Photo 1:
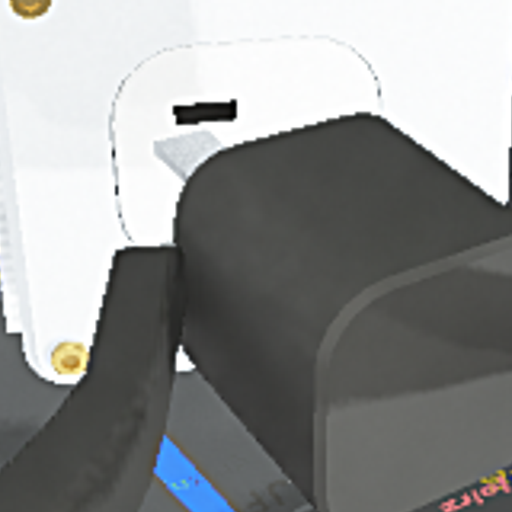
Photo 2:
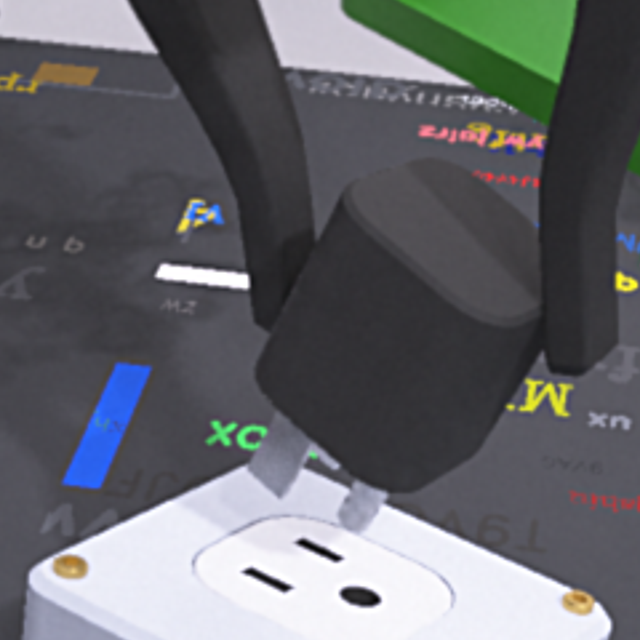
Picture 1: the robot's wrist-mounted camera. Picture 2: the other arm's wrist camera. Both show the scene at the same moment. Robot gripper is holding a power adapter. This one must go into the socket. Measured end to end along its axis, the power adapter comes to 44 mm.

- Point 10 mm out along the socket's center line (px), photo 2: [337, 514]
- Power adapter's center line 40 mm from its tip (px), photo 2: [453, 260]
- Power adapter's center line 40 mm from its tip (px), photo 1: [424, 365]
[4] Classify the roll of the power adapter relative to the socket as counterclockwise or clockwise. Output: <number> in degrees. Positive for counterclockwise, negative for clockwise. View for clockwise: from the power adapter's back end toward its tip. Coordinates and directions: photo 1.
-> 0
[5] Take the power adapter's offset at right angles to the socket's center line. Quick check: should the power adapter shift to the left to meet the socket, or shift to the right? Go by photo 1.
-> It should shift to the right.
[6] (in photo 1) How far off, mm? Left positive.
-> 3.9 mm
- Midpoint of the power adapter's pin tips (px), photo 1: [222, 178]
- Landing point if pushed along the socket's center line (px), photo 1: [211, 140]
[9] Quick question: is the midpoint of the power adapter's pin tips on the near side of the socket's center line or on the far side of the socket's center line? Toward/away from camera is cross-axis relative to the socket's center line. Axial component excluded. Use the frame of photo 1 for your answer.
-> Near side
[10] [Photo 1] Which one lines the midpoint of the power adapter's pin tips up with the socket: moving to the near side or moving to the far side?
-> Far side
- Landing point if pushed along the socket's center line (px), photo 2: [307, 559]
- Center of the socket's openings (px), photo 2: [324, 579]
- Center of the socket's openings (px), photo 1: [250, 156]
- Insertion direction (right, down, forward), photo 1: [-0.25, -0.45, 0.86]
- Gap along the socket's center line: 10.2 mm
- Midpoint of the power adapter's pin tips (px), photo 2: [319, 494]
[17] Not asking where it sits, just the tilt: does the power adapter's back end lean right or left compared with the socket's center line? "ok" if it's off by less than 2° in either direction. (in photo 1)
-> Right
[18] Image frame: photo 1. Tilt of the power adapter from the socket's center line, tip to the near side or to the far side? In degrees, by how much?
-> Near side, 7°
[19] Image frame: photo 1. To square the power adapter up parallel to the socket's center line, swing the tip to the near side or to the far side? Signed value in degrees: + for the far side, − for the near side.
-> 7
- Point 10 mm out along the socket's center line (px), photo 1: [264, 195]
